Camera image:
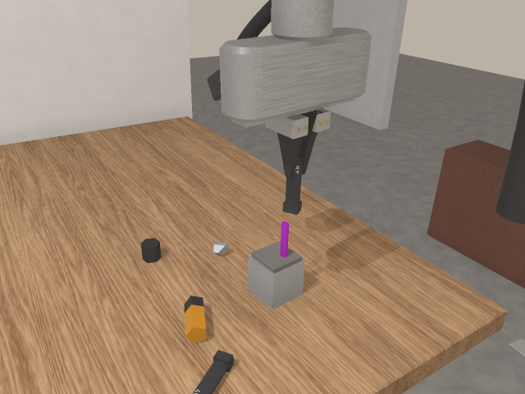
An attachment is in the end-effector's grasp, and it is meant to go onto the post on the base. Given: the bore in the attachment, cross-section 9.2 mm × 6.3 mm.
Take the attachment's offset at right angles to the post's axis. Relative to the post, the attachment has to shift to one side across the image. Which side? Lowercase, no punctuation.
left
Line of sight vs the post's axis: 60°

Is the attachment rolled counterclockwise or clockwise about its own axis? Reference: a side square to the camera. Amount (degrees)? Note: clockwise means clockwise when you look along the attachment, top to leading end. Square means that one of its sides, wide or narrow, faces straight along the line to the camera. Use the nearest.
Hard to tell from this view: somewhere between 31° clockwise and 1° clockwise. I'd look again from closer, or from another side.
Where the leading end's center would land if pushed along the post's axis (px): (291, 225)
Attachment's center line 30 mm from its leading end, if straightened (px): (293, 183)
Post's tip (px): (285, 223)

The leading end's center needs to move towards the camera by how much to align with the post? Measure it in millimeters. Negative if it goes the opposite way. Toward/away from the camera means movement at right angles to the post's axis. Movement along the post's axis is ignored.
-4

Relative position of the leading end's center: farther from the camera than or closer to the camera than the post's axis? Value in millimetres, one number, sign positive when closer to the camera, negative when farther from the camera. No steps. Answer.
+4
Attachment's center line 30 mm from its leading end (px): (293, 184)

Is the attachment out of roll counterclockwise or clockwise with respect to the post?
Counterclockwise
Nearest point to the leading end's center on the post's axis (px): (286, 208)
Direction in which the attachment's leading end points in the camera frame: [-0.01, 0.88, 0.47]
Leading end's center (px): (292, 210)
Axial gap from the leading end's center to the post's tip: 18 mm

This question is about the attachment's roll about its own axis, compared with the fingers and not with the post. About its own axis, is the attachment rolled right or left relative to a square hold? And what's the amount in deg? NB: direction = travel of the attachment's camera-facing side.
Hard to tell from this view: probably between 5° right and 35° right. A closer look or another angle would help.
